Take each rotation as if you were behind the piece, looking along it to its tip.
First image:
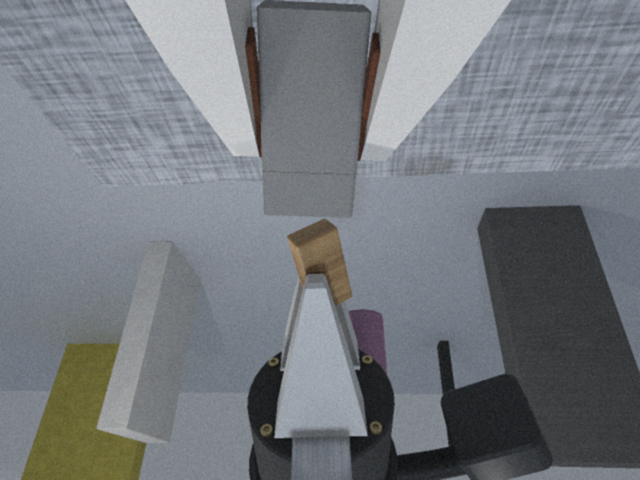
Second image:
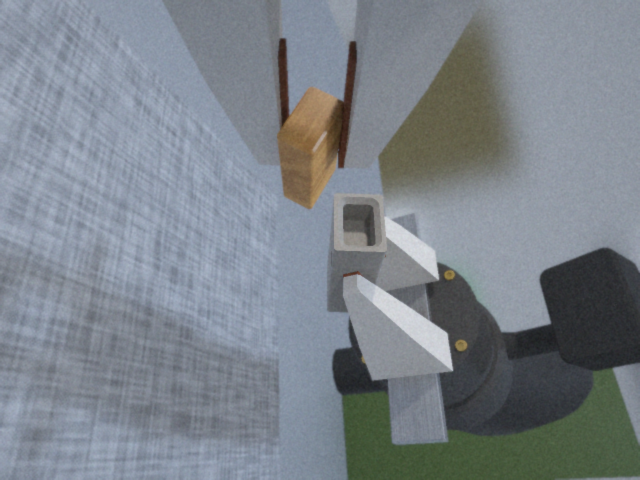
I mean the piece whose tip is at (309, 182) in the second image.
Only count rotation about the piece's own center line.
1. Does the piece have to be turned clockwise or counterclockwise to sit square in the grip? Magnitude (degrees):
27° counterclockwise
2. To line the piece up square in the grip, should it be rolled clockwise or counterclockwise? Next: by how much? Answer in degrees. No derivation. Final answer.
27° counterclockwise
